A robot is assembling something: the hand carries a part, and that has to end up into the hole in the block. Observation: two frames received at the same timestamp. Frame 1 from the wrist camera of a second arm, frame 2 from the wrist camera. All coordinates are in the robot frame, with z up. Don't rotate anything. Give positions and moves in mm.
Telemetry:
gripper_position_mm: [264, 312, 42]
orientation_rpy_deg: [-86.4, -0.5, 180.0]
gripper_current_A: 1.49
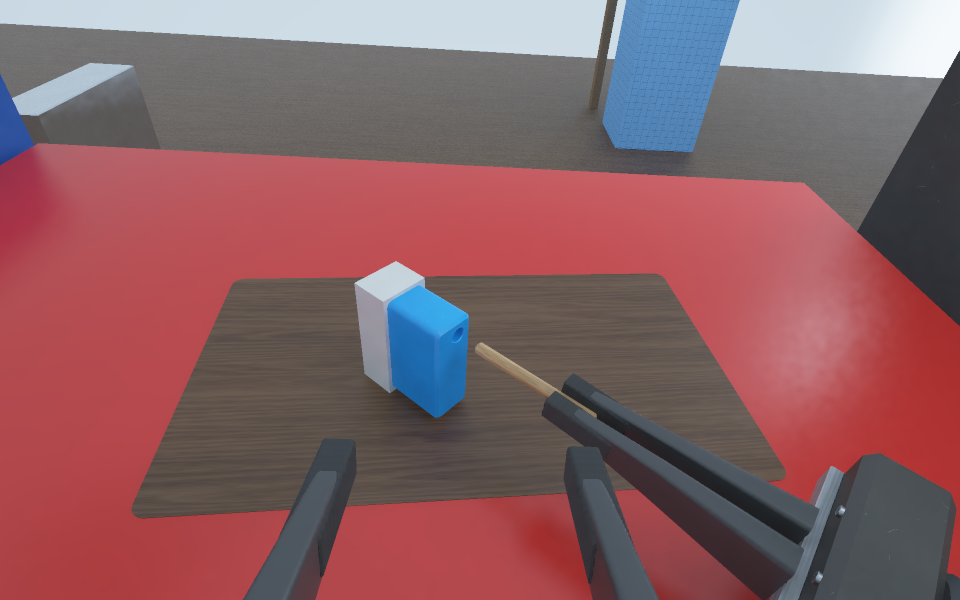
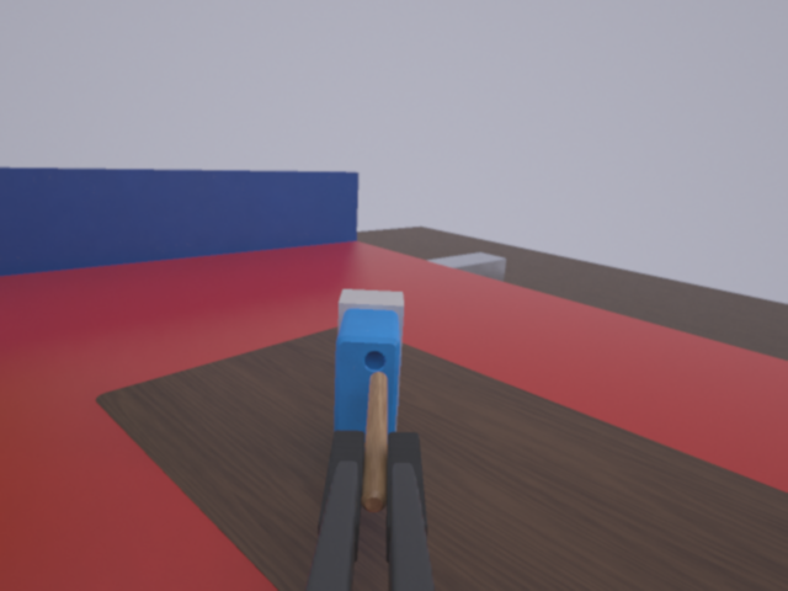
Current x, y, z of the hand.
[264, 312, 42]
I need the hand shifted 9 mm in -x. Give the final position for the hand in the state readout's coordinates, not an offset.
[255, 312, 42]
